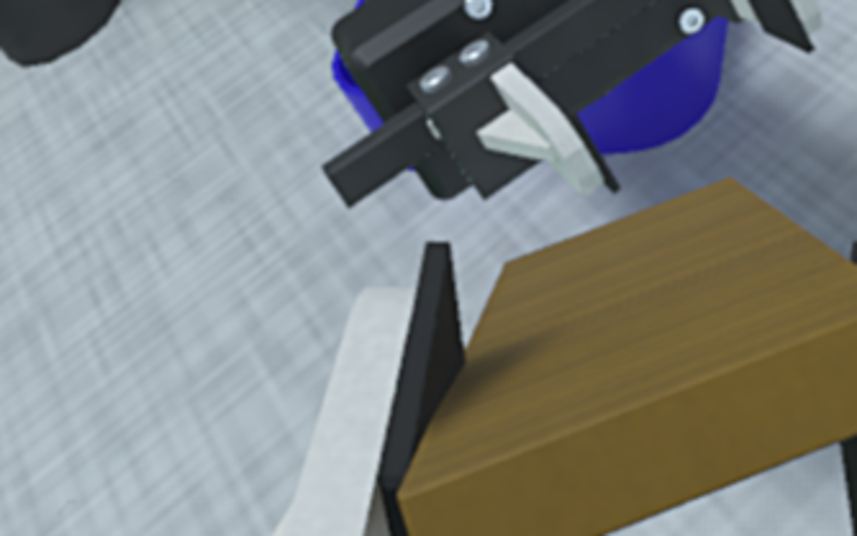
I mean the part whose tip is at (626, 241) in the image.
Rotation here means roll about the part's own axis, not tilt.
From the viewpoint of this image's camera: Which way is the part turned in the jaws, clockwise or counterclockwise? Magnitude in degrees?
Counterclockwise, 20°
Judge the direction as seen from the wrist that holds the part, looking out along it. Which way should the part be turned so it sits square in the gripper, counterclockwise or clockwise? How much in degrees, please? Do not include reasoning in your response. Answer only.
Clockwise, 20°
